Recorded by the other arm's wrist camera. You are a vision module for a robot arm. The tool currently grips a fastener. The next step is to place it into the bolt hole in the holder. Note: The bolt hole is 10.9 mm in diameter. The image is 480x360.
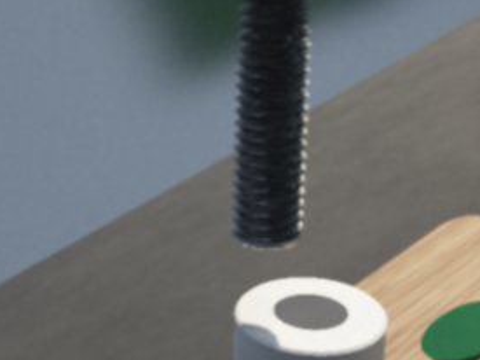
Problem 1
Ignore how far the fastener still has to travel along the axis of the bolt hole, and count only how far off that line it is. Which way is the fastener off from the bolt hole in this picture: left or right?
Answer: left
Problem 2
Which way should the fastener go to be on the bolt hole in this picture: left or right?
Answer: right
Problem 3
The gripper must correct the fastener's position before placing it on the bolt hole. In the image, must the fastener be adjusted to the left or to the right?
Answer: To the right
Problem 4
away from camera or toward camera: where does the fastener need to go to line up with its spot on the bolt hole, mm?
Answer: away from camera, 1 mm
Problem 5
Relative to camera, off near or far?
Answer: Near
